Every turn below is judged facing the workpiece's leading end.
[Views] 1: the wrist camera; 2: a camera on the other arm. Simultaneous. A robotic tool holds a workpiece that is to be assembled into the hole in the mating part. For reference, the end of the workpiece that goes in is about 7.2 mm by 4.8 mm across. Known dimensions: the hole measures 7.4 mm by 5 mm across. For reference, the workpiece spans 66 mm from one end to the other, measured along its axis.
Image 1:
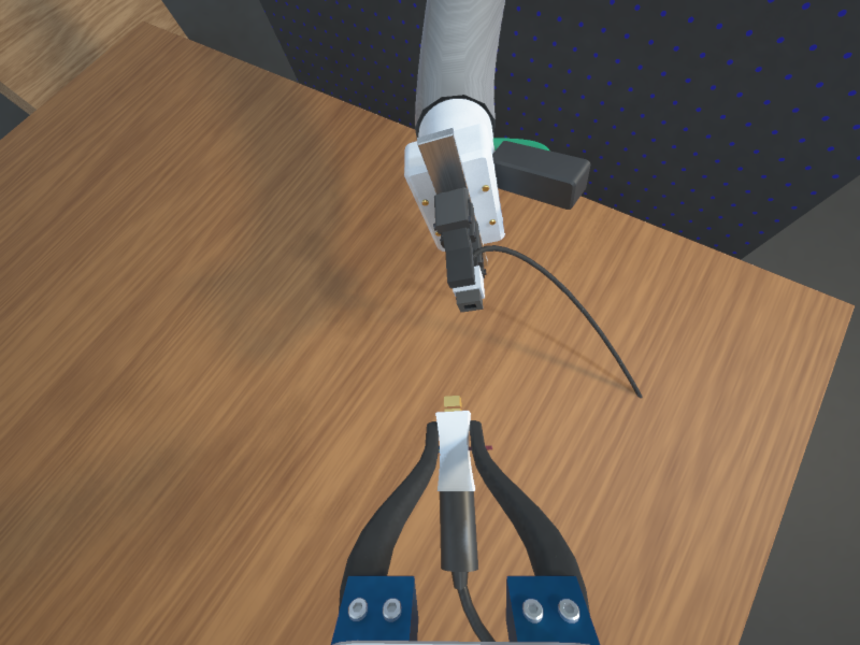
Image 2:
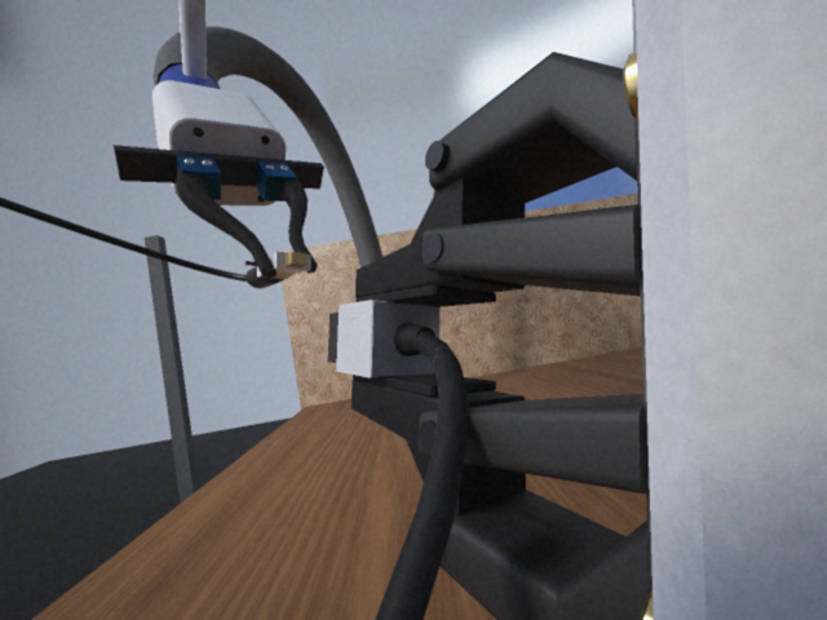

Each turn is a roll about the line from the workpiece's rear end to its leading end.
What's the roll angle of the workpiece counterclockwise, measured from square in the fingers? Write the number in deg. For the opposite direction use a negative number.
-11
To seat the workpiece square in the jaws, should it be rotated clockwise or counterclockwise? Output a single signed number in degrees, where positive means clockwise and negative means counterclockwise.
-11
